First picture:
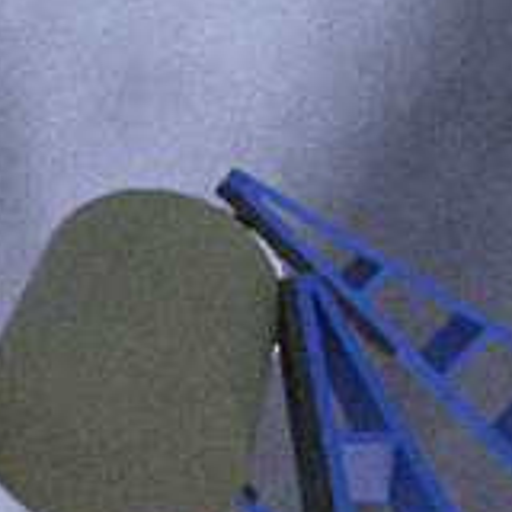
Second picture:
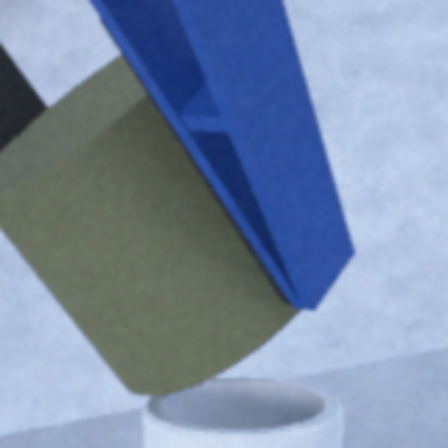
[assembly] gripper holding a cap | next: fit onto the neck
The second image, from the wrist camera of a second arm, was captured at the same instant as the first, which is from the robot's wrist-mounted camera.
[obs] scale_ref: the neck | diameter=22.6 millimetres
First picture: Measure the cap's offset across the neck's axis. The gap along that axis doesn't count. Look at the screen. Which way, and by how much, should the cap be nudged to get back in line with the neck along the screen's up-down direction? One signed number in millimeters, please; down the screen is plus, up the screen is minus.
+1.6 mm

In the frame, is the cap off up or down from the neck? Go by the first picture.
up

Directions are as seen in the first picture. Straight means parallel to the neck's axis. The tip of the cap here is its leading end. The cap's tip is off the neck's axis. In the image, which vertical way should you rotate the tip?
Down

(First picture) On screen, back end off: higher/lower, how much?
Lower, 32°

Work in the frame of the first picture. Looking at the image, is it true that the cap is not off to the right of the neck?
Yes

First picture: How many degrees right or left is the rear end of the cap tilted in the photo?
12° left.

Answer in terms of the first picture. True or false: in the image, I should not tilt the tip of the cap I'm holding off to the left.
False
